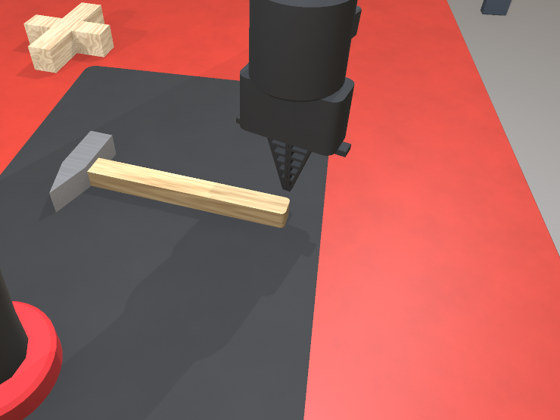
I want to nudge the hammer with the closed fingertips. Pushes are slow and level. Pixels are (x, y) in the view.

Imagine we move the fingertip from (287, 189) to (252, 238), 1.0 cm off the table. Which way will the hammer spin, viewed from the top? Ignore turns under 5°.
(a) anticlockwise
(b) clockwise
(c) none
b

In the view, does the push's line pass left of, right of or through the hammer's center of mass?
Right of it

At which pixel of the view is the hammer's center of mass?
(96, 167)
